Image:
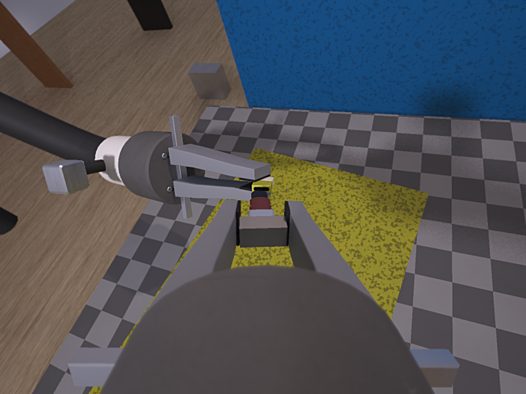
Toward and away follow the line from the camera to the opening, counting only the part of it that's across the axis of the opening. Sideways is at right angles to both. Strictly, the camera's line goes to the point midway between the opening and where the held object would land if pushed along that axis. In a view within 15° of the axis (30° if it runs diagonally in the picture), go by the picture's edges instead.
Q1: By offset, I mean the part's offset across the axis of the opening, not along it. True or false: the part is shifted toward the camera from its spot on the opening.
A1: True

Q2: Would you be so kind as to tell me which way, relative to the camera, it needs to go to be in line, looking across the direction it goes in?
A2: Away from the camera

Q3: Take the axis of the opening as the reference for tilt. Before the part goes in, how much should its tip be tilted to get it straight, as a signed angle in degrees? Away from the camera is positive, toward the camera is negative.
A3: +6°

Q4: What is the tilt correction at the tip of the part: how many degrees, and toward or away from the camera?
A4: 6° away from the camera

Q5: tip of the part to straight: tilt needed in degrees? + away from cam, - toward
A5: +6°

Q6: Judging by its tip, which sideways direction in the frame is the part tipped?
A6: Left

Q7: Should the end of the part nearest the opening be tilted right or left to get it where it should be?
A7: right

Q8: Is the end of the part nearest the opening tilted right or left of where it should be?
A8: left
